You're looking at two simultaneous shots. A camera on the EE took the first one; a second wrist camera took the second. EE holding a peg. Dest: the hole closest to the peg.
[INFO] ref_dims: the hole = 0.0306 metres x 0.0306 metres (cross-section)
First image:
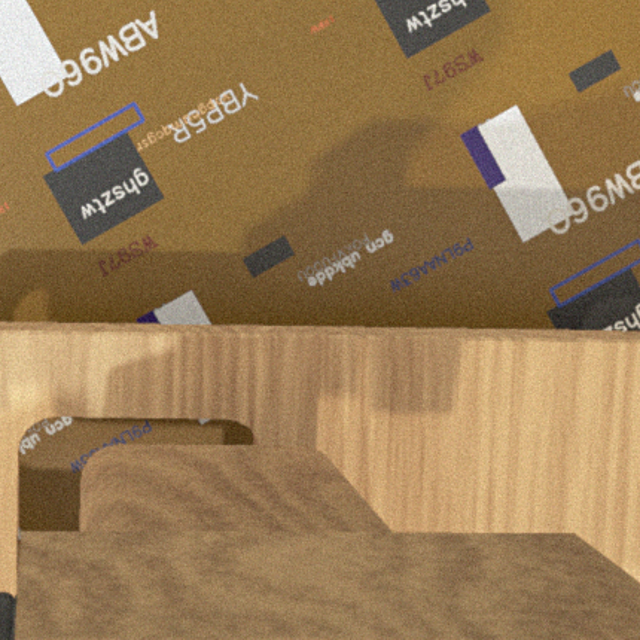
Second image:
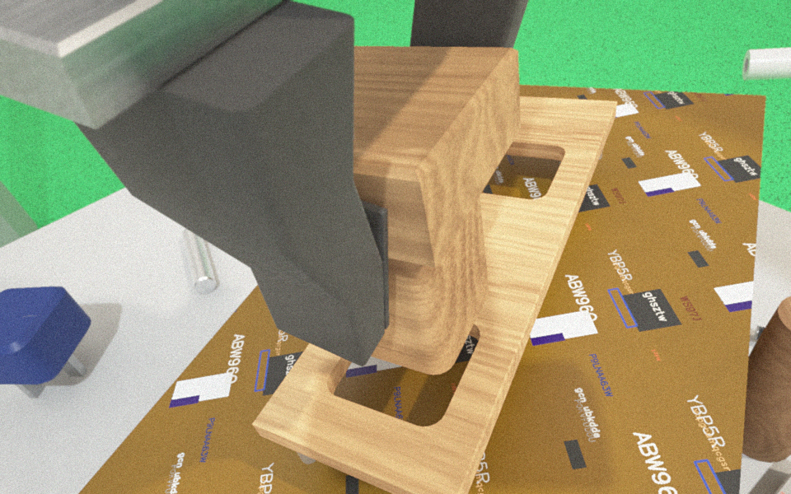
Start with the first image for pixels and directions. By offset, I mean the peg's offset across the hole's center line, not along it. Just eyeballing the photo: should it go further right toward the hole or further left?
It should go further left.
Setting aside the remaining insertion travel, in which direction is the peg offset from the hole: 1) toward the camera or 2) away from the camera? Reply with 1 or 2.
2
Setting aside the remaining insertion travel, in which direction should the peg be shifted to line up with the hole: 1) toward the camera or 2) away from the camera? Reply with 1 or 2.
1
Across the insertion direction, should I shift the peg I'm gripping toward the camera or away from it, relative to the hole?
I should shift it toward the camera.
